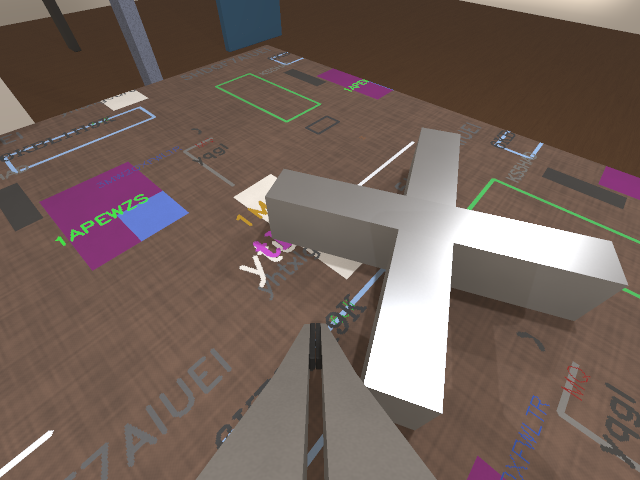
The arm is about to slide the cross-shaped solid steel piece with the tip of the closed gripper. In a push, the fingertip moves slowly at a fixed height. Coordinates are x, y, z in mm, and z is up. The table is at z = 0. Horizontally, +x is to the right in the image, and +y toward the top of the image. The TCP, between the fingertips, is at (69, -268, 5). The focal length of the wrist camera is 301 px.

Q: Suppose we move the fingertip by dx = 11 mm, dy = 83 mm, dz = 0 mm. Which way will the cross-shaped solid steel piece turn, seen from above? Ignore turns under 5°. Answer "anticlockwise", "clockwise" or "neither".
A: clockwise

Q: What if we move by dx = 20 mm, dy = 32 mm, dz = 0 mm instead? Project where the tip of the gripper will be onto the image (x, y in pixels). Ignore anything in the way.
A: (352, 271)

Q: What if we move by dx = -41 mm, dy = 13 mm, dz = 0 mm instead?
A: (233, 302)
